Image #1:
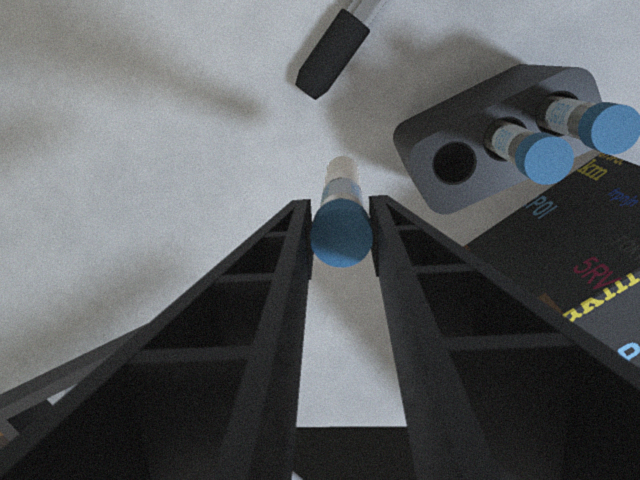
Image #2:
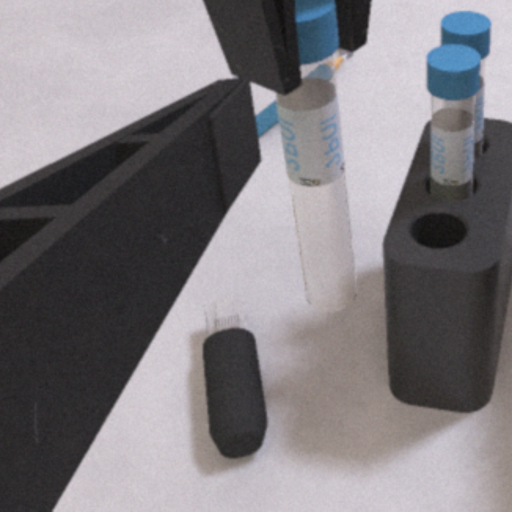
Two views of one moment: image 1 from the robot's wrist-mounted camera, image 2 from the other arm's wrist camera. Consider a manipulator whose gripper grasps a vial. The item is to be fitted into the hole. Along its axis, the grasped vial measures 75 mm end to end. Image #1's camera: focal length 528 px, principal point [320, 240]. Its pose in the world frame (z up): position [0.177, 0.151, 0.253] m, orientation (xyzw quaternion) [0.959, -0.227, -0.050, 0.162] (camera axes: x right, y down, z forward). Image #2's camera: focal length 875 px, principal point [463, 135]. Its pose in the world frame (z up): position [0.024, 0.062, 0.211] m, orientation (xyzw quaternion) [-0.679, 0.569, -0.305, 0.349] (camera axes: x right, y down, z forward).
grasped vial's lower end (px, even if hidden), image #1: [342, 171]
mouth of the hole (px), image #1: [454, 163]
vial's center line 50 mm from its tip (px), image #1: [341, 209]
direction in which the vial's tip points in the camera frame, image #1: [0.04, -0.33, 0.94]
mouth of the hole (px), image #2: [438, 228]
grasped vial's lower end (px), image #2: [331, 294]
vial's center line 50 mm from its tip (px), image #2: [309, 115]
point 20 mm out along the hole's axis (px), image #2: [438, 168]
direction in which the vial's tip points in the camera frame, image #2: [0.00, 0.81, 0.58]
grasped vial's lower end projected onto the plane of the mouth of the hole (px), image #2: [334, 322]
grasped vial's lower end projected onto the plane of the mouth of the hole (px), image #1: [342, 166]
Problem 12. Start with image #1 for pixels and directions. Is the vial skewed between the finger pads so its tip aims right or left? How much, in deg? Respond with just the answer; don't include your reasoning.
right, 1 deg
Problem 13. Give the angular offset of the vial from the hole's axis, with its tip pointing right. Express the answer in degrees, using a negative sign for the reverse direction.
1
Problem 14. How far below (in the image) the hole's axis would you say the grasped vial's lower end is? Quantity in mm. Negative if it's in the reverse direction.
1.3
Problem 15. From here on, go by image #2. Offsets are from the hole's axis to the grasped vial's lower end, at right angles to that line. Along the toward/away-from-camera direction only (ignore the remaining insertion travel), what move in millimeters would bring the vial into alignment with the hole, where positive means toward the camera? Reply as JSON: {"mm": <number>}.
{"mm": -32.1}
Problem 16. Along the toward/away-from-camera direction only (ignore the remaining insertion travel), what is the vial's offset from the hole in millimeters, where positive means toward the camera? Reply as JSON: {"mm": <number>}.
{"mm": 32.1}
